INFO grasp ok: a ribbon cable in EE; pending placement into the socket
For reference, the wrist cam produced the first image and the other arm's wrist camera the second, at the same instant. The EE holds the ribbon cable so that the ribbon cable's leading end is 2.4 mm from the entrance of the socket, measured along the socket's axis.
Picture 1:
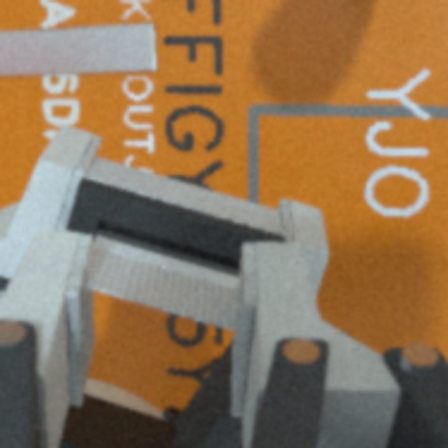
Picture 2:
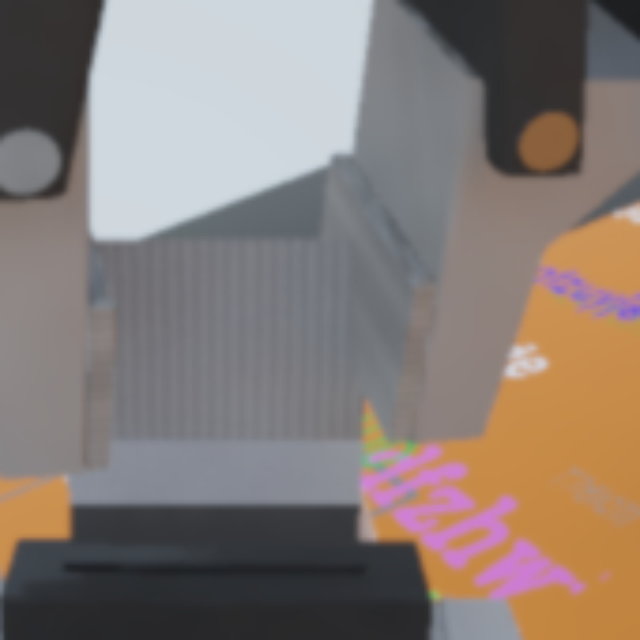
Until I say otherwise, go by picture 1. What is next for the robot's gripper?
It's lined up and straight, so slide it straight in.
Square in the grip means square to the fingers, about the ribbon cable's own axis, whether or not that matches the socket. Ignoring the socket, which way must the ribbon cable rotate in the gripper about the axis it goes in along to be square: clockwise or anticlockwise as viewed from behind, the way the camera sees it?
anticlockwise
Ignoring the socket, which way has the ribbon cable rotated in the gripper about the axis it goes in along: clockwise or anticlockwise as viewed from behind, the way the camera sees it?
clockwise
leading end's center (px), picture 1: [171, 251]
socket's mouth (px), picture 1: [172, 247]
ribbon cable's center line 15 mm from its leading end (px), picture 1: [166, 280]
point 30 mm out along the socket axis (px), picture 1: [162, 309]
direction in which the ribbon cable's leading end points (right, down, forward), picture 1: [0.18, -0.13, 0.98]
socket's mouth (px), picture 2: [216, 567]
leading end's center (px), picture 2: [214, 544]
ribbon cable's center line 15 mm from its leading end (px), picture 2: [215, 385]
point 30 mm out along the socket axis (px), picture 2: [215, 240]
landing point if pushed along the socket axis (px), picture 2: [214, 568]
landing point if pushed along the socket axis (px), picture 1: [171, 247]
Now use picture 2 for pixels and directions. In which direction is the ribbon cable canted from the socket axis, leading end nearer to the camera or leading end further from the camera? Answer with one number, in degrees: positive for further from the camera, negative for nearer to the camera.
0
